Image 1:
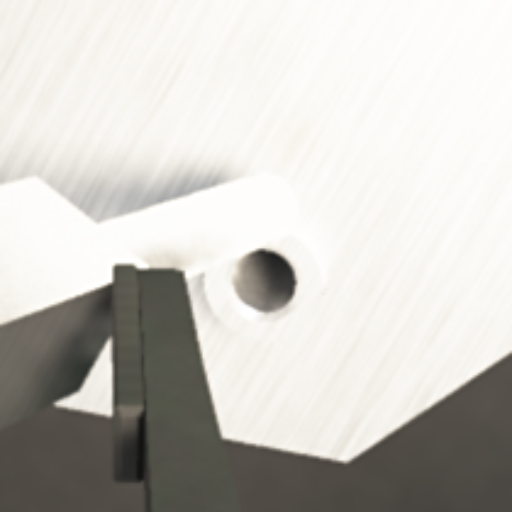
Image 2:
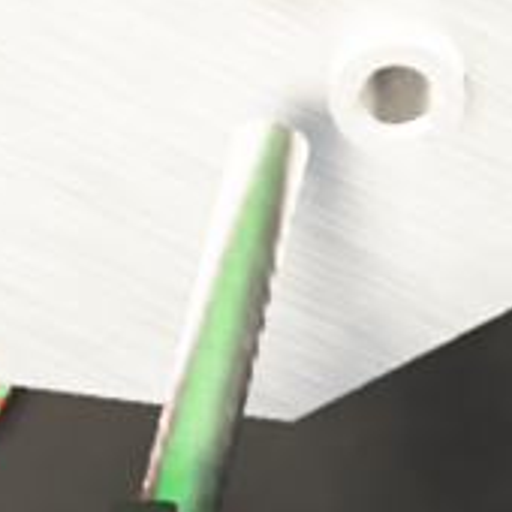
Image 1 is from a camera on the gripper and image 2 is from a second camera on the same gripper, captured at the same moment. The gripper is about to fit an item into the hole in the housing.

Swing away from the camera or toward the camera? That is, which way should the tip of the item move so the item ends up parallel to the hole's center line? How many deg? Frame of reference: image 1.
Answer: 1° toward
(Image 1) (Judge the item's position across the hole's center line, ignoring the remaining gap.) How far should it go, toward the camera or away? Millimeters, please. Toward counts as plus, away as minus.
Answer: -11.1 mm
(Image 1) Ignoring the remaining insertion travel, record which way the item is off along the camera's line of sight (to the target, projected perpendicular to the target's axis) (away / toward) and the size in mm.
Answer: Toward, 11.1 mm
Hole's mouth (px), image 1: (263, 283)
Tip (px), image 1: (266, 207)
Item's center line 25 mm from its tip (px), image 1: (156, 247)
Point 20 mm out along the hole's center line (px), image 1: (237, 353)
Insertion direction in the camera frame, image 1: [0.21, -0.10, 0.97]
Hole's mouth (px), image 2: (396, 100)
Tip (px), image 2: (271, 143)
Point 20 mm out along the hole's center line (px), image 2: (387, 235)
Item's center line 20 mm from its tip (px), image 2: (225, 324)
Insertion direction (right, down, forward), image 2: [0.12, -0.76, 0.64]
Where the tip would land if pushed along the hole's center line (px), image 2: (279, 83)
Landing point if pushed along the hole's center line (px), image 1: (277, 181)
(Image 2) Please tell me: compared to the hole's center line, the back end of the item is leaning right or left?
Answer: Left
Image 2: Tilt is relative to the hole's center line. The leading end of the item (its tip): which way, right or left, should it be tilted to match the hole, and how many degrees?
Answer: Left, 6°
